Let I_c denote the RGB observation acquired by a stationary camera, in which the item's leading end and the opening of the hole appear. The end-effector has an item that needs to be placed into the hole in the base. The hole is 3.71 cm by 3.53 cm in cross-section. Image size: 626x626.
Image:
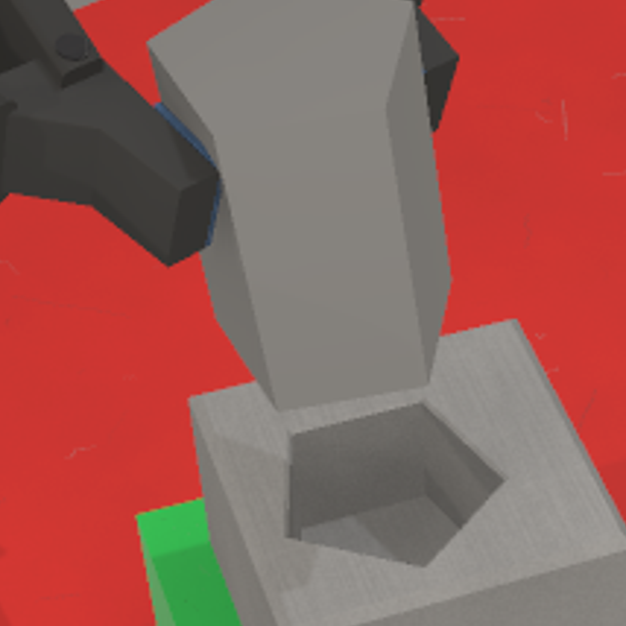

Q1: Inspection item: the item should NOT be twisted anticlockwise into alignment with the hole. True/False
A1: True
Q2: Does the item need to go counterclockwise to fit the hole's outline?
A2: No
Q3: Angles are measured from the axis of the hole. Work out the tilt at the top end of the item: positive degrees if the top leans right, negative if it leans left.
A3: -5°
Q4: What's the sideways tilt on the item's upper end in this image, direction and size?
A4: Left, 5°
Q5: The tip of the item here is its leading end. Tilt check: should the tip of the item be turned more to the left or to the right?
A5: left
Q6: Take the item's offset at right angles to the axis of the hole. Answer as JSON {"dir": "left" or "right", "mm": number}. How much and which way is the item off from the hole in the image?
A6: {"dir": "left", "mm": 5.6}
